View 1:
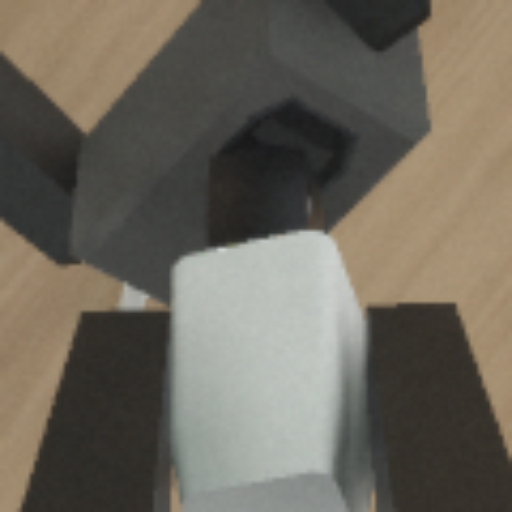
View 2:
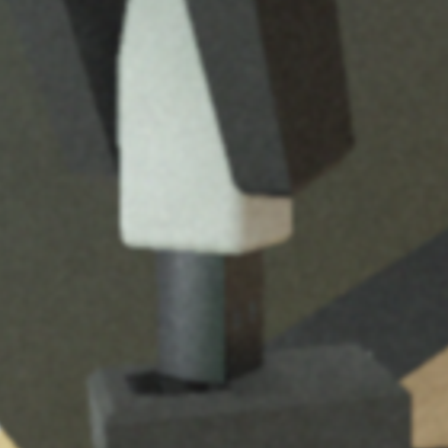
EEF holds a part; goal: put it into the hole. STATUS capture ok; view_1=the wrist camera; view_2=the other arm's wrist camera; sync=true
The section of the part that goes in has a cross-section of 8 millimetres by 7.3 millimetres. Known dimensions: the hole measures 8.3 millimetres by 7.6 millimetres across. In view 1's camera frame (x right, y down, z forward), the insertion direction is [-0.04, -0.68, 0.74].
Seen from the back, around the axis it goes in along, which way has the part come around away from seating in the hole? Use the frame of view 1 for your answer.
Clockwise
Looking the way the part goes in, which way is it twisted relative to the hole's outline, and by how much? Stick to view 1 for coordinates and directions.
Clockwise, 37°
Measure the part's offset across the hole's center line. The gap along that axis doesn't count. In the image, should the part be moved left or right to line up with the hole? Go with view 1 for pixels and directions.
Right
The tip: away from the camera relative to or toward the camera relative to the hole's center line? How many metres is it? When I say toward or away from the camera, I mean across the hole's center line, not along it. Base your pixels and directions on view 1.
0.0024 m away
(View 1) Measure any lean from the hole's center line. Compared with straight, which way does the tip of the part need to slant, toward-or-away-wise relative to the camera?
Away from the camera
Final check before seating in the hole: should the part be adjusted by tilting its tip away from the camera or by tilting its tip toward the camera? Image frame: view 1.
It should be adjusted by tilting its tip 4° away from the camera.
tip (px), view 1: [268, 180]
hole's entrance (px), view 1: [292, 151]
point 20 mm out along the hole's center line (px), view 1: [299, 330]
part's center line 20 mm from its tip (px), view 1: [271, 374]
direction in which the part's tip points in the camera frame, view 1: [-0.03, -0.73, 0.68]
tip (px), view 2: [208, 372]
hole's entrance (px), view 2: [175, 381]
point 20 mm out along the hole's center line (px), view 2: [160, 159]
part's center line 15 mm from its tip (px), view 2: [208, 207]
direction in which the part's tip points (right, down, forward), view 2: [-0.01, 0.96, 0.27]
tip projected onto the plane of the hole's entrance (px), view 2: [208, 377]
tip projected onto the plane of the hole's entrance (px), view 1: [268, 176]
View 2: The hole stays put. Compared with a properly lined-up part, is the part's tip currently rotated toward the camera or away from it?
The tip is rotated 3° toward the camera.
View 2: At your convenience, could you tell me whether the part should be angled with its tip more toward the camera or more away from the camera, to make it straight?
Away
